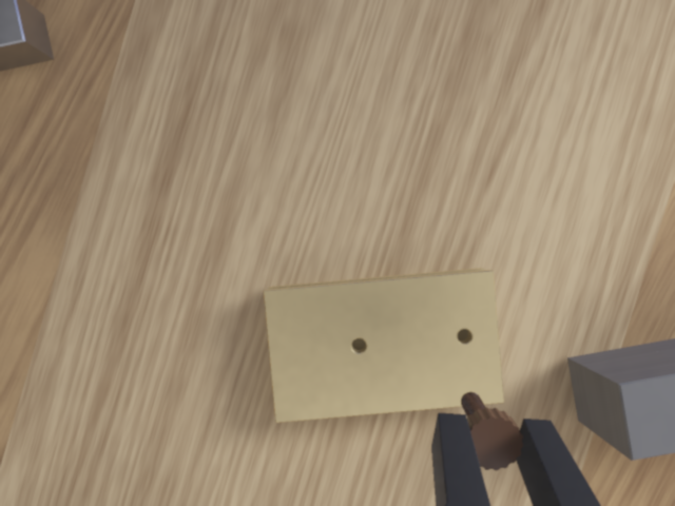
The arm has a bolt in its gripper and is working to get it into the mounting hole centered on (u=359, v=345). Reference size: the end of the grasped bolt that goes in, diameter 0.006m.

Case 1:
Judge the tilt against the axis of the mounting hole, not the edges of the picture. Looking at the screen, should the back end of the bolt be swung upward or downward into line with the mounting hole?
upward

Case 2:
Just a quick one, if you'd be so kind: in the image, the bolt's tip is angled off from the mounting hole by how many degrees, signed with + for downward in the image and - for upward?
-8°

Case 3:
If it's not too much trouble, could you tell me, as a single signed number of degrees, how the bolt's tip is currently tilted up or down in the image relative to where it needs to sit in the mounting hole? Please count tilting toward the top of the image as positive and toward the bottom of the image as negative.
+8°

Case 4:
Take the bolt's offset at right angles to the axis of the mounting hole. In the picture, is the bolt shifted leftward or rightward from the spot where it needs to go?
It's shifted rightward.

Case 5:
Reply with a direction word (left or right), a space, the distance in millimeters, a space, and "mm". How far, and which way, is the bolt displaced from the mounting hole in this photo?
right 29.8 mm

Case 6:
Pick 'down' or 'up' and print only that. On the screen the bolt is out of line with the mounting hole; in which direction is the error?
down
